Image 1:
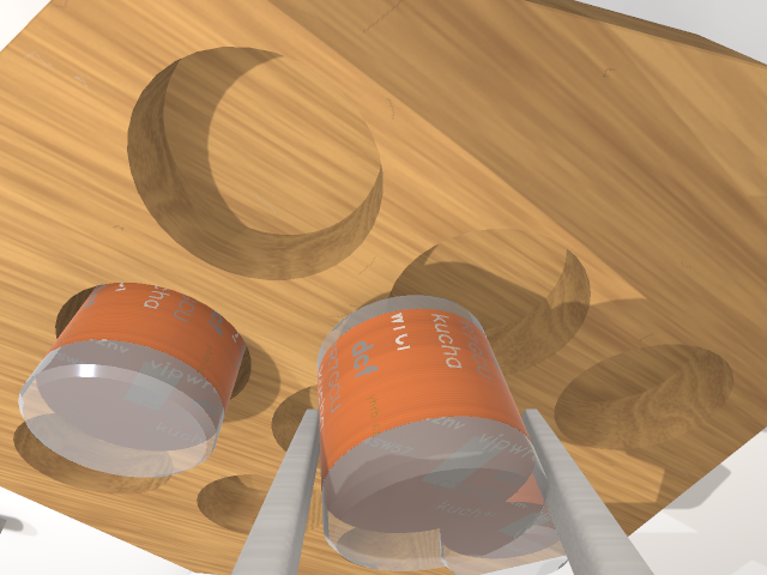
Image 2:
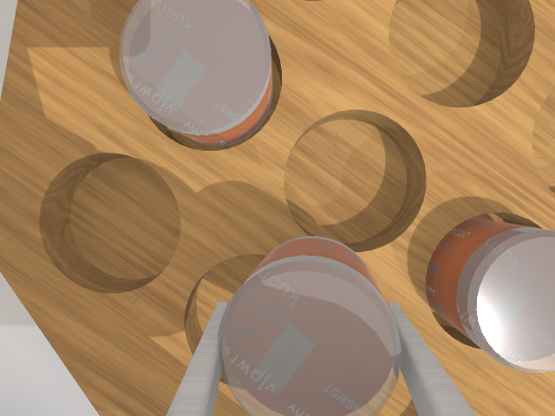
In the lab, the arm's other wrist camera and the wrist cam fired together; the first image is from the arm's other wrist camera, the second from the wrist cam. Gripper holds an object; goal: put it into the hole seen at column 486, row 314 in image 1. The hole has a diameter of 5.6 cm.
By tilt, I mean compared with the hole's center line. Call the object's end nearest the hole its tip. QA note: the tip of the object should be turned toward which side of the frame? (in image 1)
Right
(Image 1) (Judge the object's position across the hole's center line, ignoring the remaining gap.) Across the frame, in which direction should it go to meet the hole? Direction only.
right
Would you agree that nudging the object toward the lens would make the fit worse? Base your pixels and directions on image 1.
No
